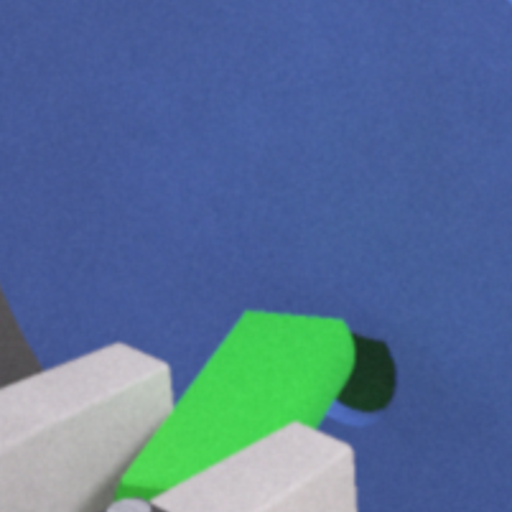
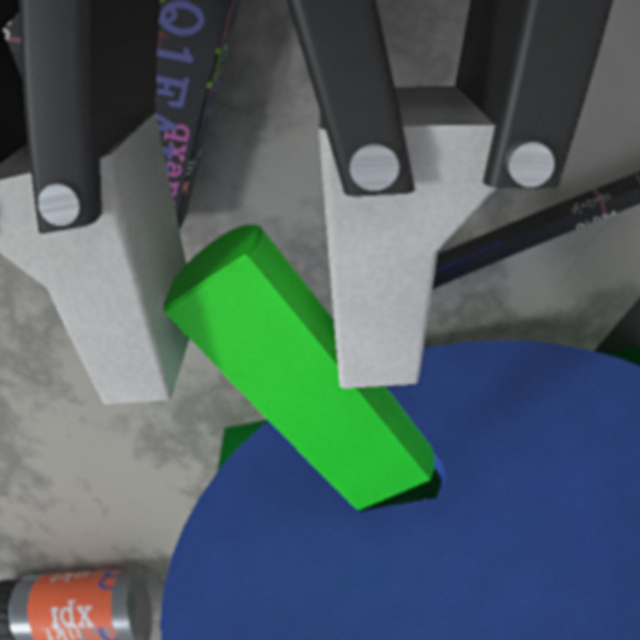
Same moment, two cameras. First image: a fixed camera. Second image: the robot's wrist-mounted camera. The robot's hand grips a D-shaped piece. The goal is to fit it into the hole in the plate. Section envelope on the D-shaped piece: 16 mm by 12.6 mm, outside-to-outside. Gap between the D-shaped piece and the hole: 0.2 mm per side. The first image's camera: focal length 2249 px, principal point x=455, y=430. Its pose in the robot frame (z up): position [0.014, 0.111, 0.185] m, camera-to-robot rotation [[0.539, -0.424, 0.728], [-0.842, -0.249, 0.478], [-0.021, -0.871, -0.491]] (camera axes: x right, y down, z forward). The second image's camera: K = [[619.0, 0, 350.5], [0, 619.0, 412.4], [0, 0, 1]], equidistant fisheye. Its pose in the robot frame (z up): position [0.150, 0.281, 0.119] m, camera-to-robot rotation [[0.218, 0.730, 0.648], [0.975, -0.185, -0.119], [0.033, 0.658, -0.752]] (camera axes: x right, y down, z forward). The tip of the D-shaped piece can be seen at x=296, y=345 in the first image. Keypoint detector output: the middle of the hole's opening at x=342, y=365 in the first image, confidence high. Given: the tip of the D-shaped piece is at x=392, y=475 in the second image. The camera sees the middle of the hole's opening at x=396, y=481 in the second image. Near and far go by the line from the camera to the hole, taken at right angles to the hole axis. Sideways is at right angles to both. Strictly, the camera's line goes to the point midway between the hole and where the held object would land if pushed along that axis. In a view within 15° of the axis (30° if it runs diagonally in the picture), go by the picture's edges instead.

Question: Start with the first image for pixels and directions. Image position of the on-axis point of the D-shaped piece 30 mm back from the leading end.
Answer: x=223, y=452

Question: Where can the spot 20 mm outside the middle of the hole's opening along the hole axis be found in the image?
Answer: x=254, y=427

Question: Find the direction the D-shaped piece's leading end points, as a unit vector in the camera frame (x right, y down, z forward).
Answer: [0.23, -0.47, 0.85]

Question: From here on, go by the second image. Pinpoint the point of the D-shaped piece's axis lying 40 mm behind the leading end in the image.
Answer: x=240, y=300

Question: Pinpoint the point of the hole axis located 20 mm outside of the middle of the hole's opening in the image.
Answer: x=375, y=400

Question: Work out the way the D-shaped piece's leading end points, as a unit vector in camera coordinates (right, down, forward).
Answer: [0.53, 0.62, 0.59]

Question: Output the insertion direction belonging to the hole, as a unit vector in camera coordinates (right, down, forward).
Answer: [0.22, 0.73, 0.65]

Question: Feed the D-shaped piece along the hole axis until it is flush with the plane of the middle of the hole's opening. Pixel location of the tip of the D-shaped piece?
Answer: x=401, y=511

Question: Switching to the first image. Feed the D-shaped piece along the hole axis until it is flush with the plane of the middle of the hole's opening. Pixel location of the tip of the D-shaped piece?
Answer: x=338, y=317

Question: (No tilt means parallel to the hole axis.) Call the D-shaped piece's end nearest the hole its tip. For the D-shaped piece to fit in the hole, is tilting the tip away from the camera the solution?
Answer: No

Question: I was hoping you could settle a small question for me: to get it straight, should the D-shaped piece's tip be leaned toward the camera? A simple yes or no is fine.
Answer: Yes

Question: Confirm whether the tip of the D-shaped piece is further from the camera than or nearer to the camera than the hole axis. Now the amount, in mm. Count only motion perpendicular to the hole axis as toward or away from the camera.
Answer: nearer, 5 mm

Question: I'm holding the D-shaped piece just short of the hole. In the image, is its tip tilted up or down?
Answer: Up
